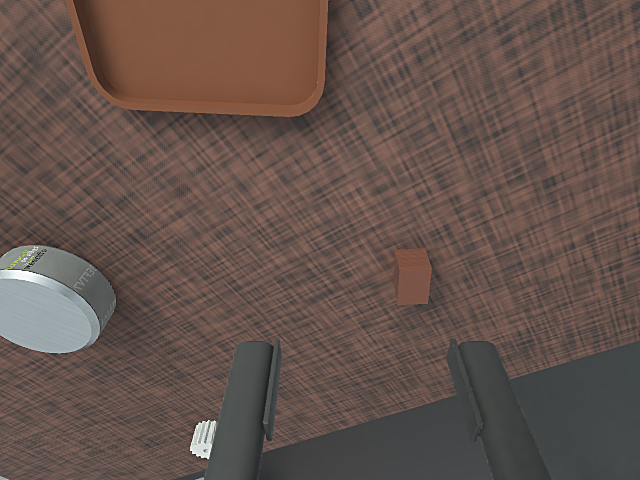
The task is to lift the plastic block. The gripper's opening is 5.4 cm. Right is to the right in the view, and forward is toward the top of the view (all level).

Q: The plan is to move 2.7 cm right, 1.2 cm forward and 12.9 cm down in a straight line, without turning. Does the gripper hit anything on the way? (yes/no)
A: no
